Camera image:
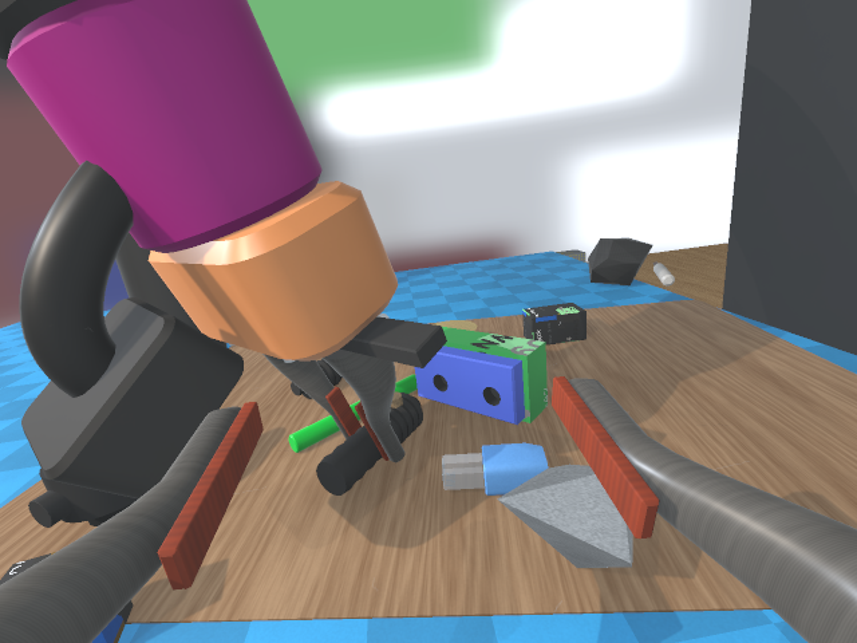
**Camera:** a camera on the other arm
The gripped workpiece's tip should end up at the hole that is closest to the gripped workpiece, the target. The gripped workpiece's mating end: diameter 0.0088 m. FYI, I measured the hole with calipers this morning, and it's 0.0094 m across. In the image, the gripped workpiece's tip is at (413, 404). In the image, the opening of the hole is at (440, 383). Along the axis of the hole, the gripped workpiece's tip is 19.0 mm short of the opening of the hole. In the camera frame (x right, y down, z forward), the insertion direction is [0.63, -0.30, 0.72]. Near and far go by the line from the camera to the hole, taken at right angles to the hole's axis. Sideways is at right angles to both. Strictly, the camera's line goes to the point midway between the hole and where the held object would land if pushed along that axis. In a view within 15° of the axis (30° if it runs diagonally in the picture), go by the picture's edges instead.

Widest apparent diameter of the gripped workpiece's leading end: 18 px
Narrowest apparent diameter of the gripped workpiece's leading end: 13 px
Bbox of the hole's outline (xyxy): [433, 374, 447, 391]
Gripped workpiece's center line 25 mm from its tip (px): (383, 431)
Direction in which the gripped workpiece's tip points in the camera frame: [0.49, -0.31, 0.82]
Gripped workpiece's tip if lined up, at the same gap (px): (415, 399)
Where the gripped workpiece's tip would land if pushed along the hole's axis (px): (438, 387)

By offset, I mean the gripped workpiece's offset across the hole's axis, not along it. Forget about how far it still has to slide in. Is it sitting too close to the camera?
No

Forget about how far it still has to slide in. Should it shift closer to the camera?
Yes

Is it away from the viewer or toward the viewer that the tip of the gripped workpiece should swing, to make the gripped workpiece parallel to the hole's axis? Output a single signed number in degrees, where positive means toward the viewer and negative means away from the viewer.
+8

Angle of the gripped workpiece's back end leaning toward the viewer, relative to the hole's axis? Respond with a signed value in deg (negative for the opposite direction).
+8

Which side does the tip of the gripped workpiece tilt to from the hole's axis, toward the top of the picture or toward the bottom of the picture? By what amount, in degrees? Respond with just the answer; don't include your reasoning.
6° up

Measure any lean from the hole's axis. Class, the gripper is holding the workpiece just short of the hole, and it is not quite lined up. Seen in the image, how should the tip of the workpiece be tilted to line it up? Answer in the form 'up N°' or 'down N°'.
down 6°
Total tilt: 10°
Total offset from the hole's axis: 3.3 mm
